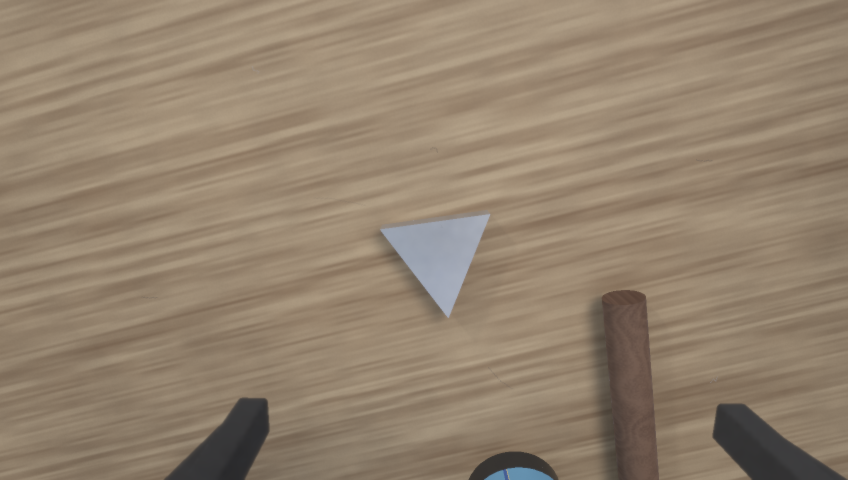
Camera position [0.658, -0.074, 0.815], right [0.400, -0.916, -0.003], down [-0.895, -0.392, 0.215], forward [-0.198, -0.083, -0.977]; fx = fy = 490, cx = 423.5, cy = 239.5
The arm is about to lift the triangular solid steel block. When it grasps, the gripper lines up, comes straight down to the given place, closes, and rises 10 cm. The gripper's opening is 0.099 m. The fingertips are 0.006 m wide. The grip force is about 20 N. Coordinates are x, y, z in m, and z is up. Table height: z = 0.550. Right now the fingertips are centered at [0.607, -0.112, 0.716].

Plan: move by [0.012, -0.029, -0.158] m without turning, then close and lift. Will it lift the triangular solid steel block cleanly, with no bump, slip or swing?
No.

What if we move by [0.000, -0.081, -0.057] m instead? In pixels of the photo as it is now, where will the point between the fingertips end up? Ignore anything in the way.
[679, 408]

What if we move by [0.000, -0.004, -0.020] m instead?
[495, 379]

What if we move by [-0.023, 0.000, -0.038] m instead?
[442, 410]

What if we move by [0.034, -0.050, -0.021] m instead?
[711, 335]

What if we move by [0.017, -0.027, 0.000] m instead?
[634, 400]

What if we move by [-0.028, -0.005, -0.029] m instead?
[454, 446]

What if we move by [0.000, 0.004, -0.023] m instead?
[468, 364]

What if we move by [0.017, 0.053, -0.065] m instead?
[345, 209]
